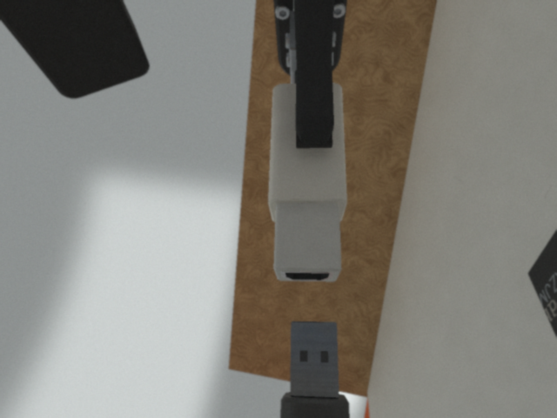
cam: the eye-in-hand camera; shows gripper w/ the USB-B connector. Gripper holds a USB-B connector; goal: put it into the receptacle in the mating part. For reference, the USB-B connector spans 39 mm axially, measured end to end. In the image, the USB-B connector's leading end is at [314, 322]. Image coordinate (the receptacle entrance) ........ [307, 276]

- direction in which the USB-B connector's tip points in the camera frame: [0.03, -0.93, 0.36]
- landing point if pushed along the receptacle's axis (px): [313, 276]
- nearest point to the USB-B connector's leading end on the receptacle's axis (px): [307, 322]
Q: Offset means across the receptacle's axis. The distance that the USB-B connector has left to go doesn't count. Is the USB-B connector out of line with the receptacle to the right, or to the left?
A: right
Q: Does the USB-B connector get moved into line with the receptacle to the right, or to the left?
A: left
